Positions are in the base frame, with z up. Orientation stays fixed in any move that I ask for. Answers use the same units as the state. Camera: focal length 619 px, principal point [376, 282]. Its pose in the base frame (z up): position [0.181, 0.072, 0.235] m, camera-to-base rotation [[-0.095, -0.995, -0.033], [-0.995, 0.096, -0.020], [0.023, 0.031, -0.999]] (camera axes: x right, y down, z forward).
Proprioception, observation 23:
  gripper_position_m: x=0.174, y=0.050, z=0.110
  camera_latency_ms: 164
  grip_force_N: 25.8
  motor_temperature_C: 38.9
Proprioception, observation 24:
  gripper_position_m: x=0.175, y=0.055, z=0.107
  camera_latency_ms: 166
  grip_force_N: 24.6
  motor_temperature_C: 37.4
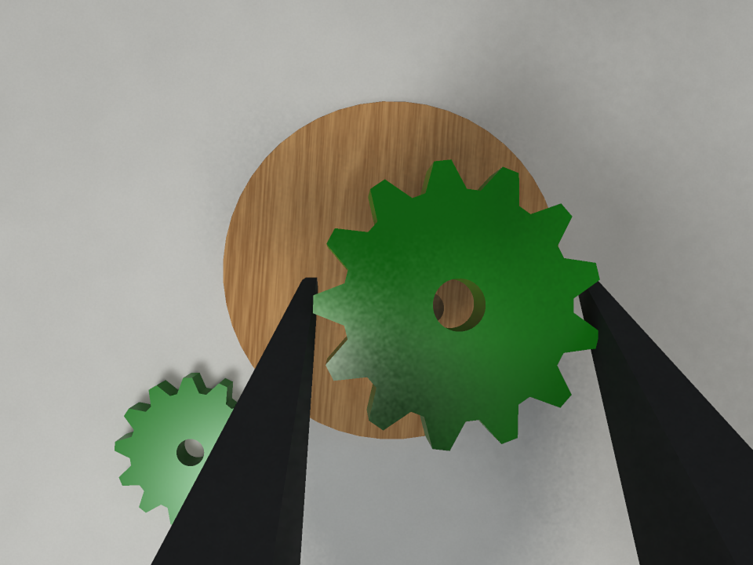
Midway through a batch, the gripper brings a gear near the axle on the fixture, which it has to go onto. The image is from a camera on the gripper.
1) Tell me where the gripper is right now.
x=0.175, y=0.055, z=0.107

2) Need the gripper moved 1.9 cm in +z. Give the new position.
x=0.175, y=0.055, z=0.126

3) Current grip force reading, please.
24.6 N

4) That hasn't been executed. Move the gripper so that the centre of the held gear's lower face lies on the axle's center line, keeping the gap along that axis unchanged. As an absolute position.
x=0.171, y=0.055, z=0.107

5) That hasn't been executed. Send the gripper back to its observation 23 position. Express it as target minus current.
x=-0.001, y=-0.005, z=0.003
